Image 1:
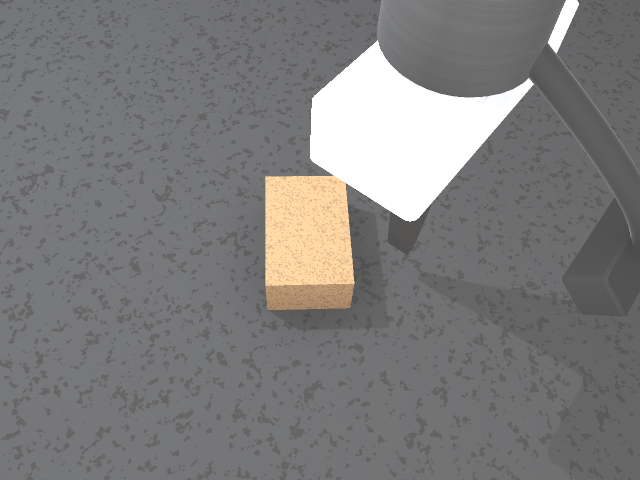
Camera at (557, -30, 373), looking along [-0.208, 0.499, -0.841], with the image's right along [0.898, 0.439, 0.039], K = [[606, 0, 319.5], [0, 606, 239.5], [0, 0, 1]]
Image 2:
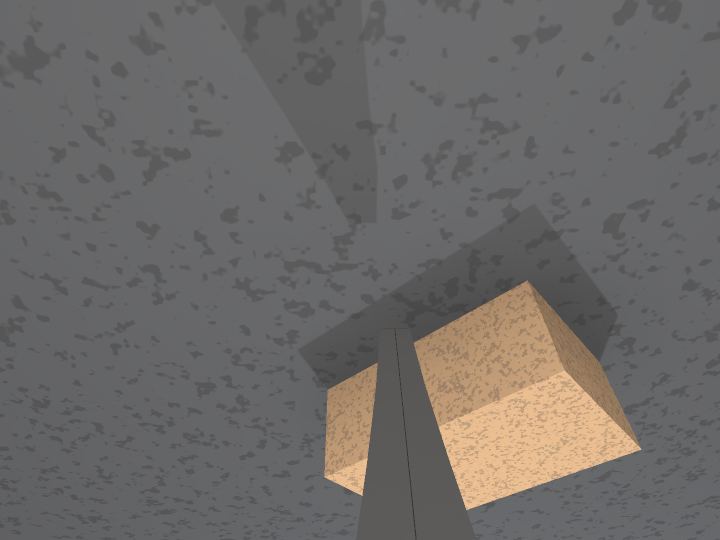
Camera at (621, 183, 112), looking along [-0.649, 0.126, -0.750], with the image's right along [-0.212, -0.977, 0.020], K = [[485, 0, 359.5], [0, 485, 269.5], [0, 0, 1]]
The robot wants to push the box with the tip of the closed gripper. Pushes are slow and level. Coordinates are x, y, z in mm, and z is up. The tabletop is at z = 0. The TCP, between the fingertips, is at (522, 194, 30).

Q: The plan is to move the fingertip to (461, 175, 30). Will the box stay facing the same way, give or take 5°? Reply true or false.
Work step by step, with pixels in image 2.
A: The push goes from (393, 344) to (476, 449).
In image 2, it goes mostly down.
The center of mass is at (469, 416). Projected to the push's height, it's at (475, 448).
The push's line passes through the center of mass.
Pushing down, through the center of mass, slides it with almost no turn.
Answer: true

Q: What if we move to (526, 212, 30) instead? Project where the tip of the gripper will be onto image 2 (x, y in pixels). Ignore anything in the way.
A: (321, 343)

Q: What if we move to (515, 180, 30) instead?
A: (446, 352)
